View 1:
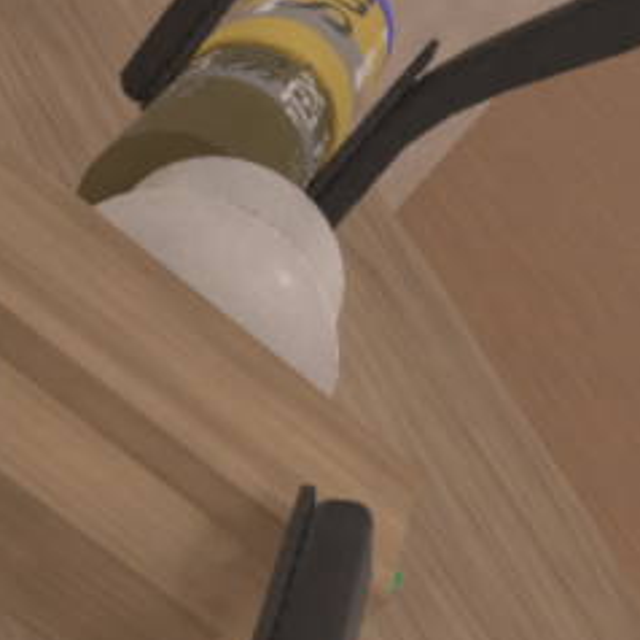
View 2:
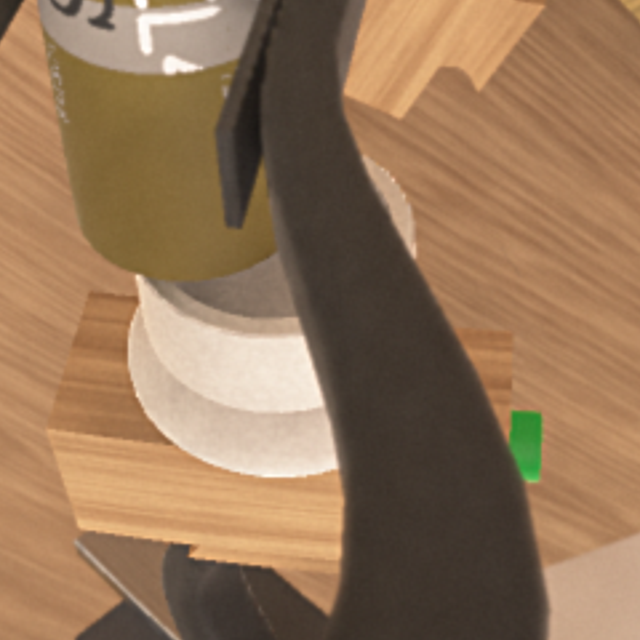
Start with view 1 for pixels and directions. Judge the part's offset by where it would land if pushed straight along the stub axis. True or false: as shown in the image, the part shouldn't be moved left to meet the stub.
False
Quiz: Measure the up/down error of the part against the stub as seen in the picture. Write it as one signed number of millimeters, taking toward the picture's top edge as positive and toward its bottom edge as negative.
-4.7 mm
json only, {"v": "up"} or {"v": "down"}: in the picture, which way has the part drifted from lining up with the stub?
{"v": "down"}
